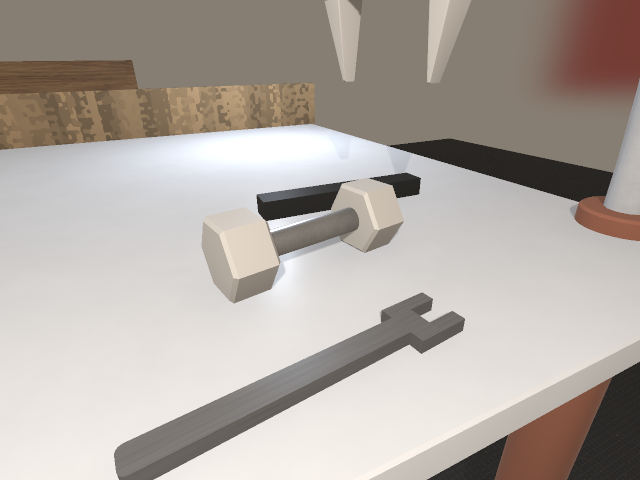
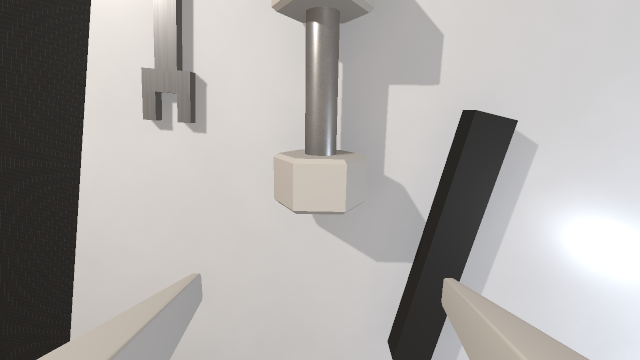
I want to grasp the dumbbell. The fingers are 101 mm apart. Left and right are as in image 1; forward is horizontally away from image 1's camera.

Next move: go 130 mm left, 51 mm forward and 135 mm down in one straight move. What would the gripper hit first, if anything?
Nothing
